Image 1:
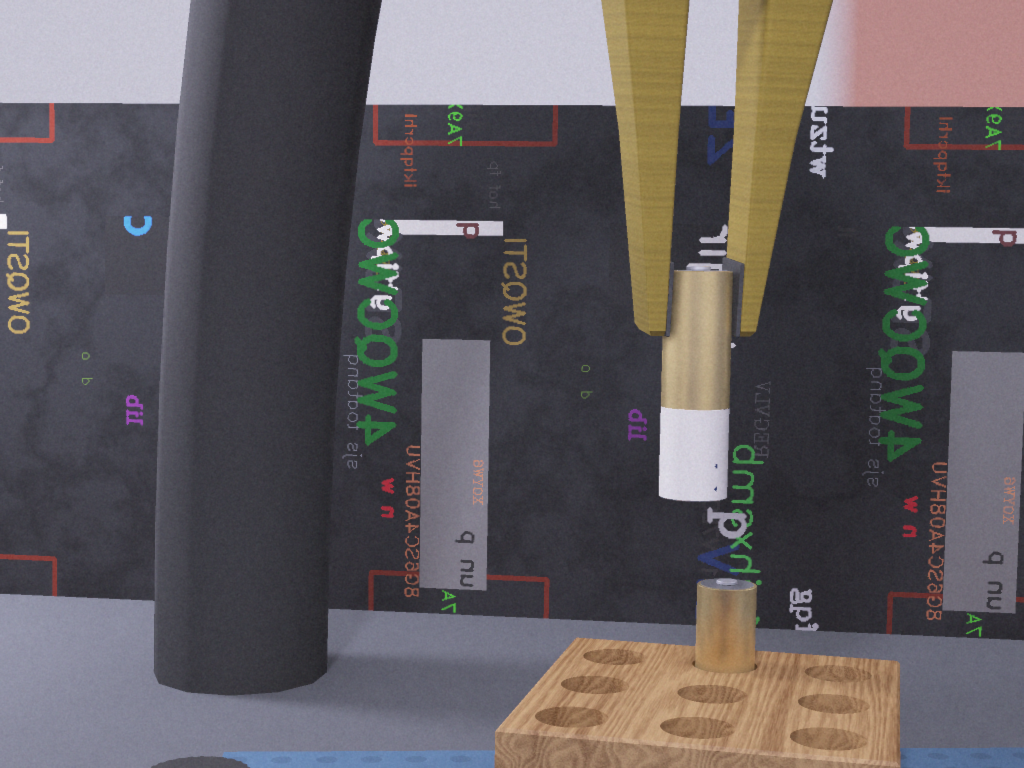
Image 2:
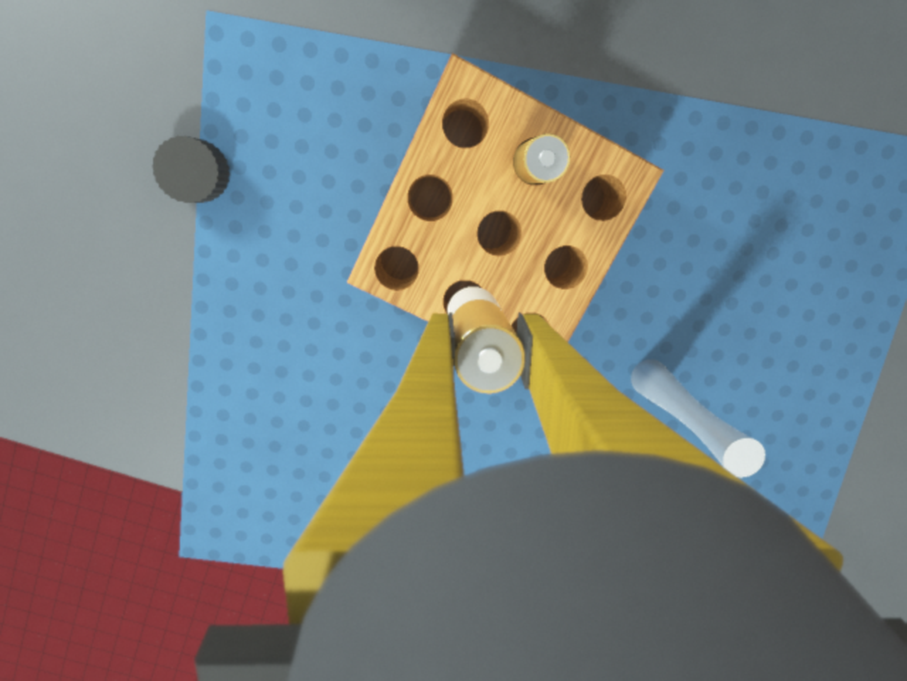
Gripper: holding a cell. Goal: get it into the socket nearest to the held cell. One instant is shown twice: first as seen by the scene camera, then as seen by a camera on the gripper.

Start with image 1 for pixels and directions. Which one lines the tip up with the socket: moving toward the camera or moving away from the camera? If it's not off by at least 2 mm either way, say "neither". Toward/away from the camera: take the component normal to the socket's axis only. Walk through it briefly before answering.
Tip at [692, 497], socket at [697, 727]
Gap along the axis ≈ 70.3 mm
Pushed straight in, it lands at [687, 719]
Its miss has a component of 7.3 px away from the camera
Scale that way ≈ 0.92 px/mm
Offset = 7.3 / 0.92 = 7.9 mm
=> Toward

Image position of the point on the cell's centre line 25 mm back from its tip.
[694, 416]

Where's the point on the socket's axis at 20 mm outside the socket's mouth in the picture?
[699, 663]

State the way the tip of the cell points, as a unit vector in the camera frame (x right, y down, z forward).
[-0.02, 1.00, 0.08]

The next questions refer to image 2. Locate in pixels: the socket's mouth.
[464, 301]

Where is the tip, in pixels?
[473, 312]

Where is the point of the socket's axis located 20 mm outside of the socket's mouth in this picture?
[466, 308]

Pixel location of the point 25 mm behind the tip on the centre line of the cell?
[477, 325]

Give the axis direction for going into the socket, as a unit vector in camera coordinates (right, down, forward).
[-0.03, -0.25, 0.97]

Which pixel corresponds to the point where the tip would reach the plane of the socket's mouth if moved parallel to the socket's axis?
[463, 285]
